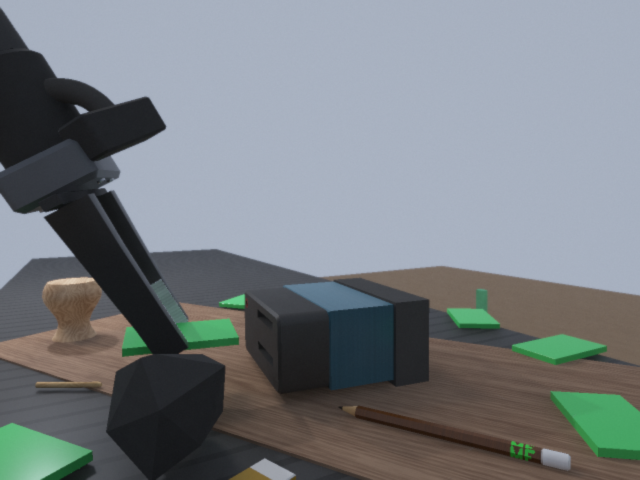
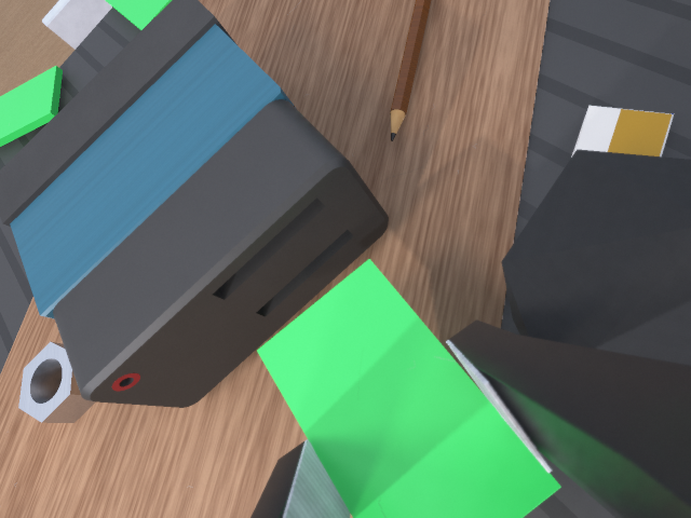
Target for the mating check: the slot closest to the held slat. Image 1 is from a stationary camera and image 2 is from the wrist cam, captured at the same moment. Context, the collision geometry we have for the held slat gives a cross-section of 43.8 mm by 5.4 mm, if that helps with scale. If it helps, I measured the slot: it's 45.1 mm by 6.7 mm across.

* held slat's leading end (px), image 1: (233, 330)
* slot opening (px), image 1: (264, 319)
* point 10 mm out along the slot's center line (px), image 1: (251, 320)
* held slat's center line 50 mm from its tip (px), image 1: (161, 337)
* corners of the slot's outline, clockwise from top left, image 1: (257, 309), (272, 322), (272, 331), (257, 317)
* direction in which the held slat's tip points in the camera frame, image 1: [0.94, -0.02, 0.34]
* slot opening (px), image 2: (269, 250)
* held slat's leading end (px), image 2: (316, 306)
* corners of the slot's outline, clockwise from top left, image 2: (211, 294), (316, 197), (325, 206), (224, 299)
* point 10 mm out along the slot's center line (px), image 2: (285, 271)
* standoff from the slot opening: 23.1 mm
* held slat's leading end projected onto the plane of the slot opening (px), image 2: (278, 256)
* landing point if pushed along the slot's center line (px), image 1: (264, 327)
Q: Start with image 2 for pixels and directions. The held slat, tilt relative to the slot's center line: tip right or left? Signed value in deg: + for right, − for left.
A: 1
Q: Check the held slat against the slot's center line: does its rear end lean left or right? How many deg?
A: left, 1 degree
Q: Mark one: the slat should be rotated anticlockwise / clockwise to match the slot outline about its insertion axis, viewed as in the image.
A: anticlockwise
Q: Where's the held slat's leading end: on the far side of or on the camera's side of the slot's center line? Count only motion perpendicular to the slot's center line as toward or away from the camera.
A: far side
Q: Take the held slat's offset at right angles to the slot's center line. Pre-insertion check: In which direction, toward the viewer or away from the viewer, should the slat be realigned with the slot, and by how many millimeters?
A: Toward the viewer, 5.9 mm
